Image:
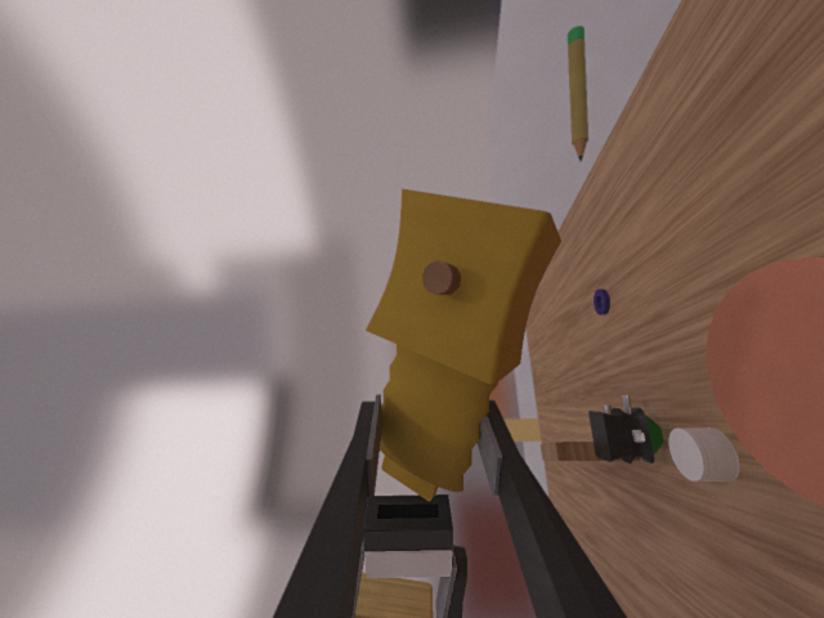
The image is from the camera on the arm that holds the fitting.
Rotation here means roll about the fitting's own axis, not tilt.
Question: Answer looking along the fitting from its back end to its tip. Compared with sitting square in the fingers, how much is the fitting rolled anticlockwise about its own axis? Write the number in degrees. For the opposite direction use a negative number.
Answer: -31
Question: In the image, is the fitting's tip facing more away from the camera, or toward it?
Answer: Away
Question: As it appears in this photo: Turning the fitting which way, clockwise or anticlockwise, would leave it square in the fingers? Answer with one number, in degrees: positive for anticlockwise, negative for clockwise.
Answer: 31
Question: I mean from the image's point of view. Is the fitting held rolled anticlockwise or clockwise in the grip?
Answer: Clockwise
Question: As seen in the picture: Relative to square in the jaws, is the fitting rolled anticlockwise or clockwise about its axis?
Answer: Clockwise
